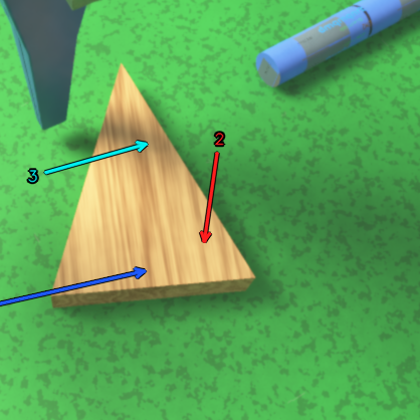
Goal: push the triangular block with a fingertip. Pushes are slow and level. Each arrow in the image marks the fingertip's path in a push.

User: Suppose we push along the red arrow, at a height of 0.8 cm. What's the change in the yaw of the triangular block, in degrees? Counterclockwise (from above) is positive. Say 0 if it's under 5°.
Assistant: -15

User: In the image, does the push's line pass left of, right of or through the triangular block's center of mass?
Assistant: Right of it

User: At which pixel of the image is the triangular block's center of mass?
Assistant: (139, 212)

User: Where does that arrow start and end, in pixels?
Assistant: From (217, 153) to (204, 241)
